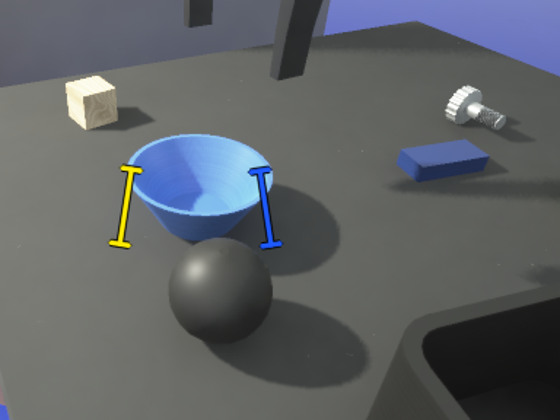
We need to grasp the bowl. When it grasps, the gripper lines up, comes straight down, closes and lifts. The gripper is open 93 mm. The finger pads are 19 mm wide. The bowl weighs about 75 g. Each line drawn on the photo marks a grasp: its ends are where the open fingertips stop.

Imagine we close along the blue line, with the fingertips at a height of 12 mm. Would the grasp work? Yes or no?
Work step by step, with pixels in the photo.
Open fingertips: [271, 244] and [259, 170]
Way in: clear.
The fingers overlap it by 30 mm from their tips.
They meet a corner or a slope.
That's too steep for friction to hold.
Answer: No
